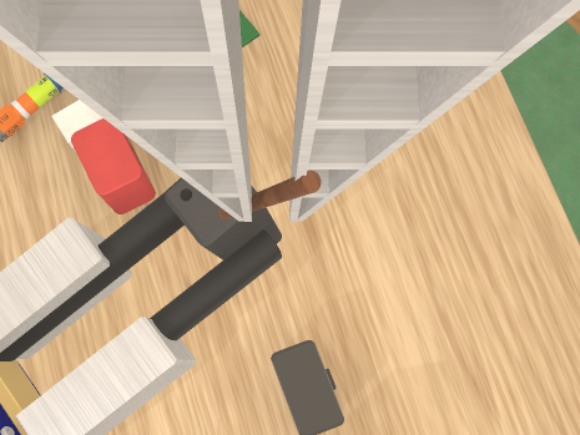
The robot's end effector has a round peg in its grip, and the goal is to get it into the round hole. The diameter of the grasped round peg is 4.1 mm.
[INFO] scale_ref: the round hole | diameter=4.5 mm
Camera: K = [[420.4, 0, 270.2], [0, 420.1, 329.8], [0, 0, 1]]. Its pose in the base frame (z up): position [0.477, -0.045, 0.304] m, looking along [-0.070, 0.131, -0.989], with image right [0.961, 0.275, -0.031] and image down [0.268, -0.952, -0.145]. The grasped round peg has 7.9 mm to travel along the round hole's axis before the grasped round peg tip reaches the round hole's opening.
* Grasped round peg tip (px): (224, 213)
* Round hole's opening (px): (186, 194)
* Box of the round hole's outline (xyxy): [180, 188, 192, 201]
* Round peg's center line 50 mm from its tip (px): (287, 190)
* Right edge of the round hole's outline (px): (192, 194)
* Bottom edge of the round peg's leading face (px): (224, 219)
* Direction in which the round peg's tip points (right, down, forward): [-0.37, -0.16, 0.92]
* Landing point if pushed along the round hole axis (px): (231, 220)
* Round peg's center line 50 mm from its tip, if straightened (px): (157, 141)
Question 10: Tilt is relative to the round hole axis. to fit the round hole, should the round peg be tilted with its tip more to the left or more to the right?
right
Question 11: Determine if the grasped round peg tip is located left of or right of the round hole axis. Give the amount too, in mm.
Right, 16.1 mm
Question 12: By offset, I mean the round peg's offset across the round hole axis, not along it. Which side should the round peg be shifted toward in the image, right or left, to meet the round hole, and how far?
Left, 16.1 mm
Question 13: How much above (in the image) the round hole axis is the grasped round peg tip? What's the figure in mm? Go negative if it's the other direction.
-9.6
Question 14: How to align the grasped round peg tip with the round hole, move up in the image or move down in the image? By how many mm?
Up, 9.6 mm
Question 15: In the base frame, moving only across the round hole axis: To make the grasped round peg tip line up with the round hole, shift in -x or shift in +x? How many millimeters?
-x, 18.0 mm
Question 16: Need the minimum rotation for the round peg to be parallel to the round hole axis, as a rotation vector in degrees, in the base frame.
[-2, -33, -5]
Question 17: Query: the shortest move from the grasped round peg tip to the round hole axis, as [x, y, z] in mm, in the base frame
[-18.0, 5.1, -1.0]
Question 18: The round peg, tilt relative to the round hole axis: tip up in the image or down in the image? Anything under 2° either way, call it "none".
Up
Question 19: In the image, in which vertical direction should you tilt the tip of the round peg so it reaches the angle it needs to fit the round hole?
Down
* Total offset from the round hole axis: 18.7 mm
